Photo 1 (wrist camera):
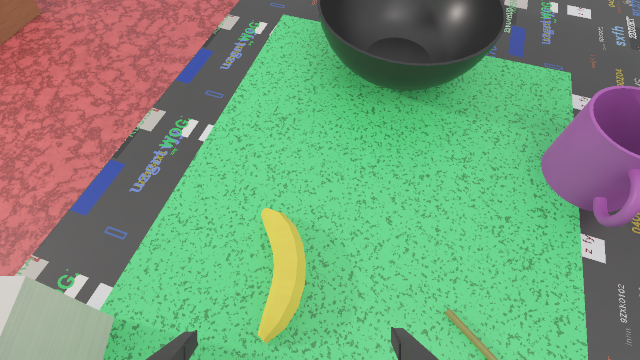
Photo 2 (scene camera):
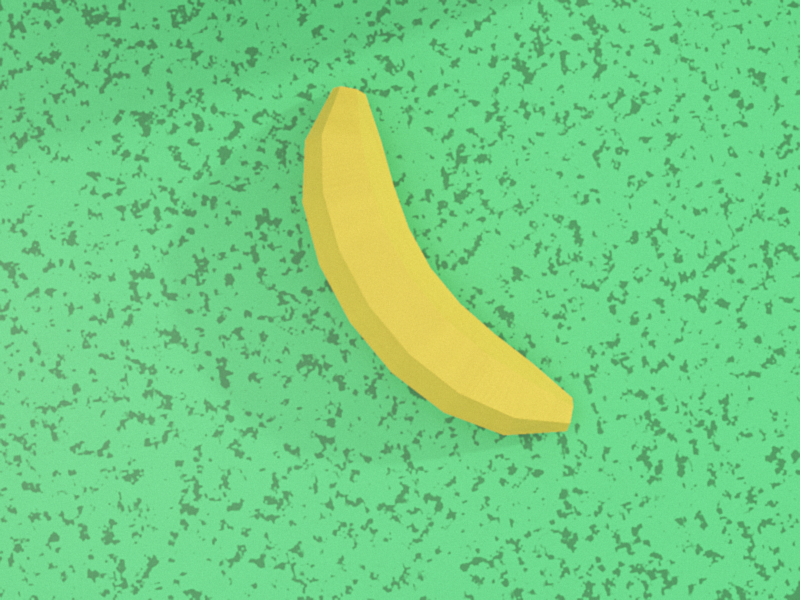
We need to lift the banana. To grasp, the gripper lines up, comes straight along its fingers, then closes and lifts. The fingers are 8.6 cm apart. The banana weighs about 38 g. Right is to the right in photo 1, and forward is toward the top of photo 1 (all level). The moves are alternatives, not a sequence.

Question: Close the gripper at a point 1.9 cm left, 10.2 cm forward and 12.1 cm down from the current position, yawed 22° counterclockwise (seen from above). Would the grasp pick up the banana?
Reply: Yes

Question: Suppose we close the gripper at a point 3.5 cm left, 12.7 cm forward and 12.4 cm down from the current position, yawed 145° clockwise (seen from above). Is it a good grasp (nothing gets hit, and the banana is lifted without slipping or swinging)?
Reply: No.

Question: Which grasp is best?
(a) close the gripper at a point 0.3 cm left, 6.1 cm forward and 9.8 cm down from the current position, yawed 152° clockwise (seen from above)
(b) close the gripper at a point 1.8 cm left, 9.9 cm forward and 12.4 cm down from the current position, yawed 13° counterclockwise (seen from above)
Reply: (b)

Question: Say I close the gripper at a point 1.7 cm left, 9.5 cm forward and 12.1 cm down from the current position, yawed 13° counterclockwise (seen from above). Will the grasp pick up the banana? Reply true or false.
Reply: true

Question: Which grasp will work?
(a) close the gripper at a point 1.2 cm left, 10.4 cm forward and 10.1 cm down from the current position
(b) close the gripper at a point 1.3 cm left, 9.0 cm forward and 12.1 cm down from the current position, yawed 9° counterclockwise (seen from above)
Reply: (b)

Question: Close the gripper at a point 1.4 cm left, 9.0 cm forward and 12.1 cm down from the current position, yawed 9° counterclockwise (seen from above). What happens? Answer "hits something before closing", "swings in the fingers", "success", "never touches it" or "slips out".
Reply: success

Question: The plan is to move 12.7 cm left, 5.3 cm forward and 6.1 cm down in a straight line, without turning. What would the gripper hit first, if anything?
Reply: The tall block

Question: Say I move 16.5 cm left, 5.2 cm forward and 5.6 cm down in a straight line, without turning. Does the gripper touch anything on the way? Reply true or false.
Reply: true
